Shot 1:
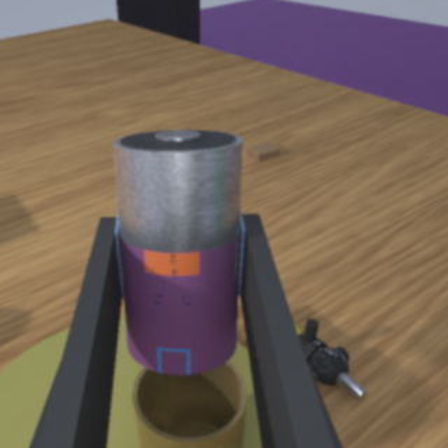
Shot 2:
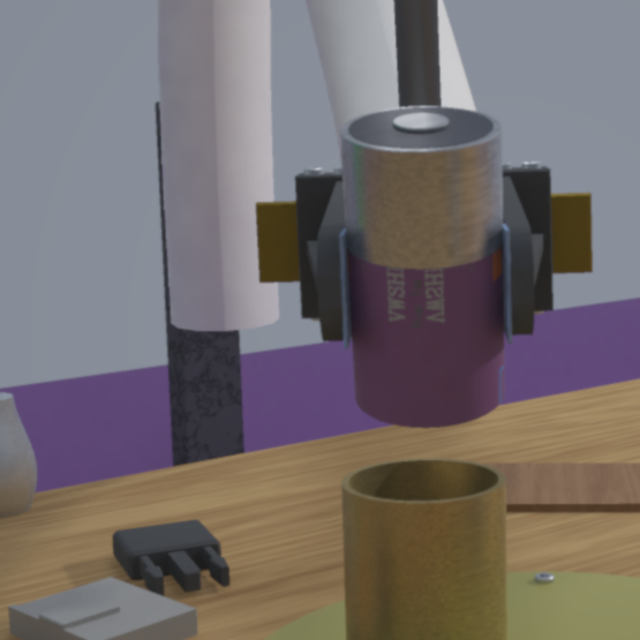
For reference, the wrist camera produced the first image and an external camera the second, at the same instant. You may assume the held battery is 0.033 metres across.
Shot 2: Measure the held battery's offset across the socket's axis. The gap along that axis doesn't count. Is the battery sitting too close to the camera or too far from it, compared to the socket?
Too close
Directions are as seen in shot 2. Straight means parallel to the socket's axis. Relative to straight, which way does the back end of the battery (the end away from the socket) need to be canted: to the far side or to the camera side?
Far side
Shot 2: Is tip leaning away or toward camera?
away
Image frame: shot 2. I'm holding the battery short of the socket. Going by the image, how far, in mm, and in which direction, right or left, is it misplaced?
1.8 mm, right
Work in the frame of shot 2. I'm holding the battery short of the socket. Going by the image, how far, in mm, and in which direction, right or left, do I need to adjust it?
1.8 mm, left
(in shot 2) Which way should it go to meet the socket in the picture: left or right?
Left
